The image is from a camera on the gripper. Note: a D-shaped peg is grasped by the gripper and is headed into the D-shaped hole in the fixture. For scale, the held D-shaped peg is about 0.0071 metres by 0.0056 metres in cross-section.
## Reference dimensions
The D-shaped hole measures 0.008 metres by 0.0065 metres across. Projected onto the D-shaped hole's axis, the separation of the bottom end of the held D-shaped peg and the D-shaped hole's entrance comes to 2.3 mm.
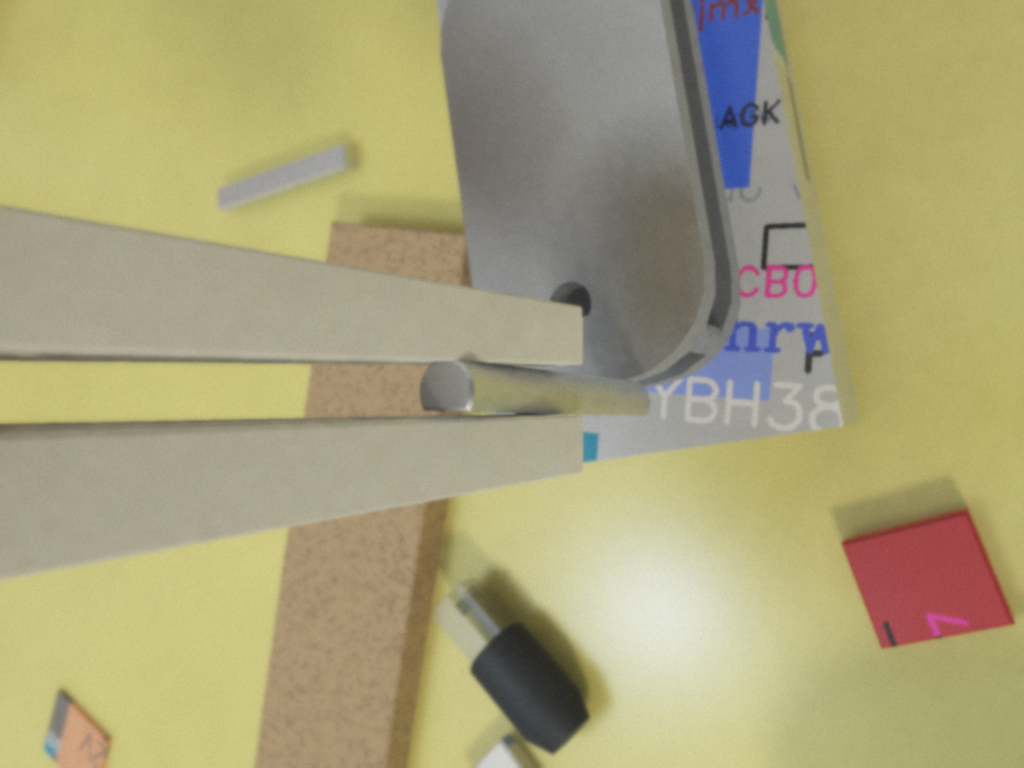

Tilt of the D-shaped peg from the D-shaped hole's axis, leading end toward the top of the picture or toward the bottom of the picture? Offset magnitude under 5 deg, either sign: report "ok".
ok

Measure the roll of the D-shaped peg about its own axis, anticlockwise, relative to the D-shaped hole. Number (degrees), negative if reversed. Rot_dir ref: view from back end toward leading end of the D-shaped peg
-9.7

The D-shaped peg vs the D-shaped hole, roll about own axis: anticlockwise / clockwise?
Clockwise

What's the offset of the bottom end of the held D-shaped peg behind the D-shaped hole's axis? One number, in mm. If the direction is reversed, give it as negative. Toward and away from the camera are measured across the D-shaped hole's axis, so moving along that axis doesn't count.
-14

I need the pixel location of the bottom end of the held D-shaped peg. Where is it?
(629, 403)

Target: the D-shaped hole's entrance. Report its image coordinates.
(569, 305)

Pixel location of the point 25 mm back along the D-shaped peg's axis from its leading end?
(556, 398)

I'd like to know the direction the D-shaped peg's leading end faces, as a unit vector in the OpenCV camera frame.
[0.52, 0.04, 0.85]

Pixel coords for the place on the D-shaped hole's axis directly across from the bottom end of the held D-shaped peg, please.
(563, 303)

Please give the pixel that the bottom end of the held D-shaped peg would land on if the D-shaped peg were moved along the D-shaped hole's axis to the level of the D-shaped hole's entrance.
(635, 403)
